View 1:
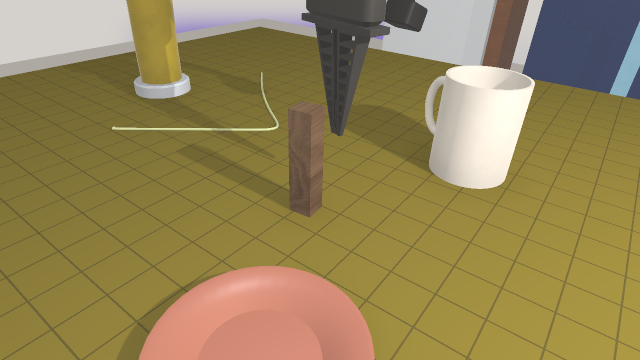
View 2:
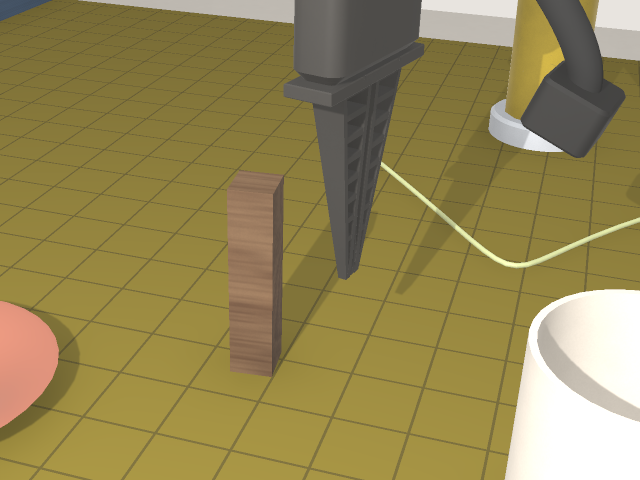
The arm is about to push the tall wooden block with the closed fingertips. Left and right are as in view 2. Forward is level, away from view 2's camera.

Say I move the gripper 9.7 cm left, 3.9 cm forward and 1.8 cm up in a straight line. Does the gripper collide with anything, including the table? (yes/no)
yes
